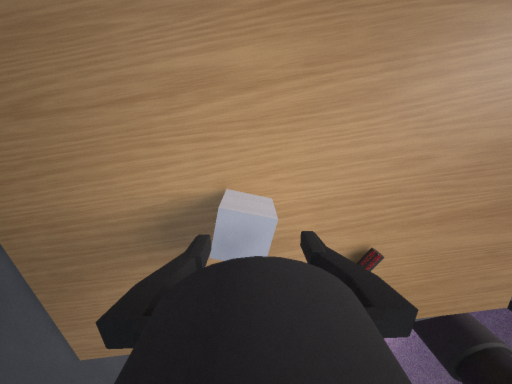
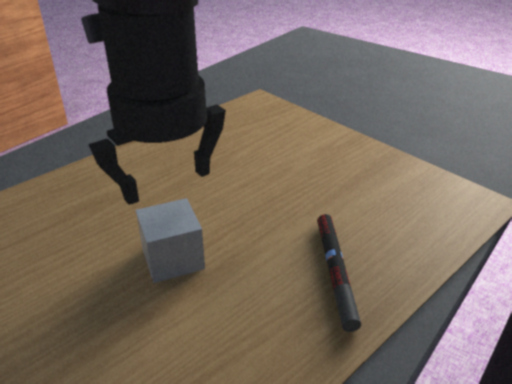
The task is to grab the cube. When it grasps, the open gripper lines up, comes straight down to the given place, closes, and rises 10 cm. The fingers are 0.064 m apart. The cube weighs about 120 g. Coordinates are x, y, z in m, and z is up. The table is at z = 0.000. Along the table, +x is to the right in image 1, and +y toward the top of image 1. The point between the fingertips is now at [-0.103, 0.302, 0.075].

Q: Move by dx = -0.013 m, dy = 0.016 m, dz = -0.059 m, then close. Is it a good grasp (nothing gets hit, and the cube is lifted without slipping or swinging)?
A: No

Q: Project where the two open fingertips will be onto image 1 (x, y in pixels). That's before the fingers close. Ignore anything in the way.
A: [209, 193] and [274, 191]

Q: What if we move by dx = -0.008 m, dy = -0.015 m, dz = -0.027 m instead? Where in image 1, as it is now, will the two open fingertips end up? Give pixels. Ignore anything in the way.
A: [209, 238] and [282, 236]

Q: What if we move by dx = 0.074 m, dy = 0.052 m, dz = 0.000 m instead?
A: [321, 170] and [421, 166]
